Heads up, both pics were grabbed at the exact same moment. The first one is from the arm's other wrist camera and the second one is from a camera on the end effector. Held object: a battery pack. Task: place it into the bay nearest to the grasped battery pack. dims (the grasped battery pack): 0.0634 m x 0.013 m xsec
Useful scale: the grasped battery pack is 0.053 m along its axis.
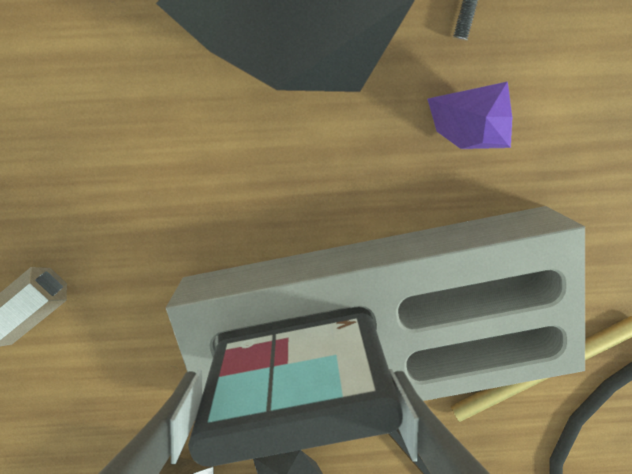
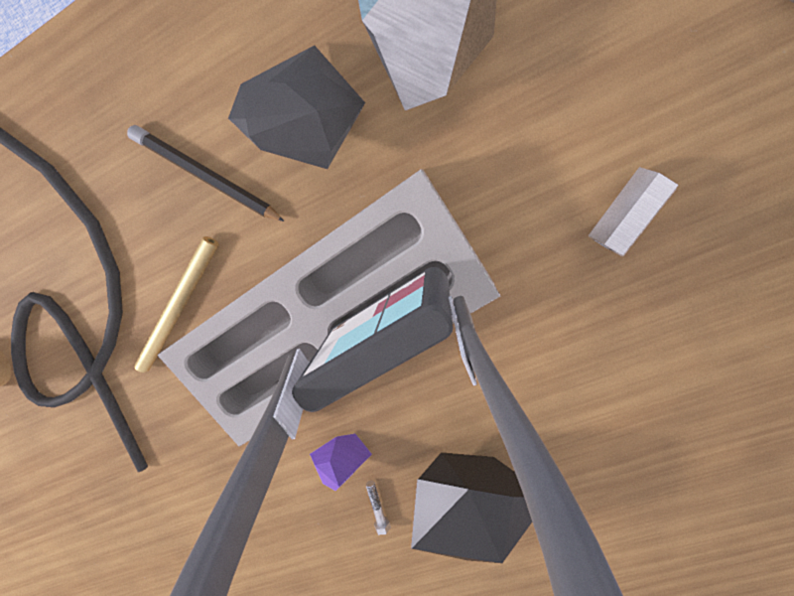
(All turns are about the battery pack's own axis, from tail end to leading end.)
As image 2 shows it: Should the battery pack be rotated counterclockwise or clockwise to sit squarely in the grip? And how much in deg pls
clockwise, 12.3°
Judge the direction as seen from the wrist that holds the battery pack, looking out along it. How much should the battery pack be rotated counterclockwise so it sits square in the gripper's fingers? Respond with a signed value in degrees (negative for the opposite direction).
-12.3
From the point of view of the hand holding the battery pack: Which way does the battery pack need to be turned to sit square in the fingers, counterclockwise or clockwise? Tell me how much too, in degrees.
clockwise, 12.3°
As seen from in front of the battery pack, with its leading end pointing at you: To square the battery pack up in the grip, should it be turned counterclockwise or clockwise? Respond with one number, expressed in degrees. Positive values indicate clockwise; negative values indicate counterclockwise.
-12.3
